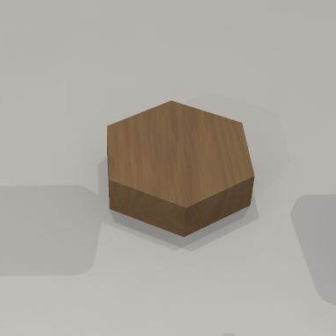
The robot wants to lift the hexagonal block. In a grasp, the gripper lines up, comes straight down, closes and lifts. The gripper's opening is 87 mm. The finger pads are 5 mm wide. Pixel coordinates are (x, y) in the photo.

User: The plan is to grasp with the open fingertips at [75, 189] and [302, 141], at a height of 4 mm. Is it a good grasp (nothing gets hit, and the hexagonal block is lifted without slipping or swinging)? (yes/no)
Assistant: yes
